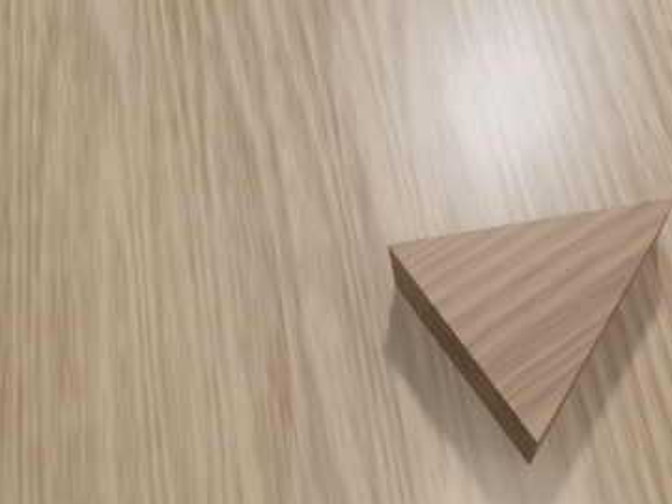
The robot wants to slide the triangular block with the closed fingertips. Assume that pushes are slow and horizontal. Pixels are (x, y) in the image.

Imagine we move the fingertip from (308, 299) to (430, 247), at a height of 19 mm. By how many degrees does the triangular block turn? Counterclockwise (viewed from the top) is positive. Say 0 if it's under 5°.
-22
